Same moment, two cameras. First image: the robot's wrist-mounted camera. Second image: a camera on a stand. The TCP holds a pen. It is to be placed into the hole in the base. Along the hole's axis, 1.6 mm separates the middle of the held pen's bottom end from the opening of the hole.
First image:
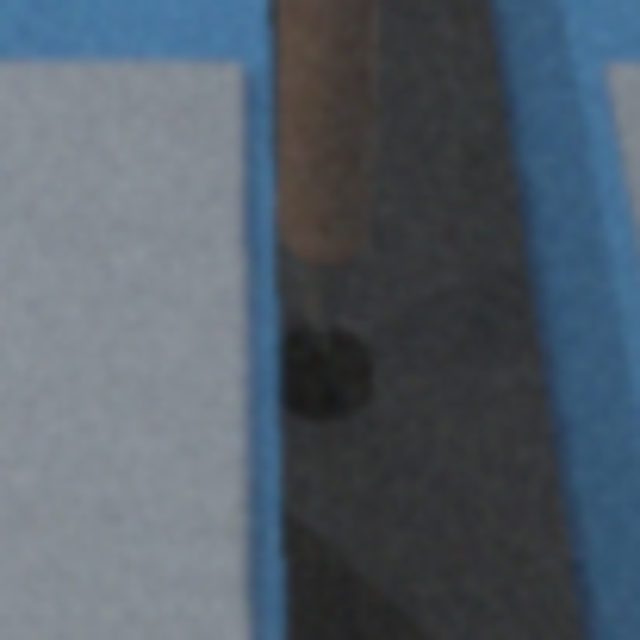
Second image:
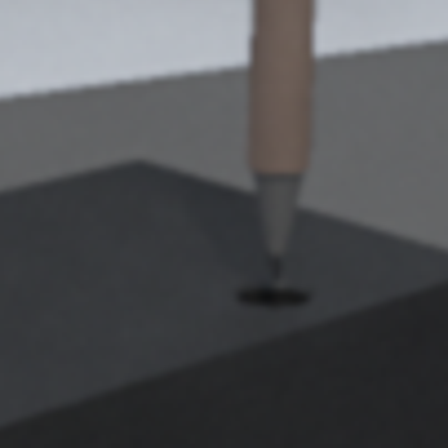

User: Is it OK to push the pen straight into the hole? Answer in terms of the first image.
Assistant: Yes. It's lined up and straight, so guide it straight in.
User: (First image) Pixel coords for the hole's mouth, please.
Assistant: (321, 365)
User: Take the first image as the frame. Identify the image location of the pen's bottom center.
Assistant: (322, 351)
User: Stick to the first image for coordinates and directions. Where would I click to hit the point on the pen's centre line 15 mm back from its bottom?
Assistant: (325, 205)
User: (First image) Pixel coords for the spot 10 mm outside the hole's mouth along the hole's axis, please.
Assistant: (323, 269)
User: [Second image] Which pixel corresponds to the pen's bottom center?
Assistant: (274, 280)
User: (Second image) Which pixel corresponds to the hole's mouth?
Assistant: (274, 294)
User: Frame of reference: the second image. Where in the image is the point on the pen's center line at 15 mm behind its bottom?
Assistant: (278, 151)
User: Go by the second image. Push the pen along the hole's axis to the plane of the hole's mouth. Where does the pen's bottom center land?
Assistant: (274, 294)
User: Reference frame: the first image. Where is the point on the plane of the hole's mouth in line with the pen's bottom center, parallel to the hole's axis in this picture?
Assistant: (322, 366)
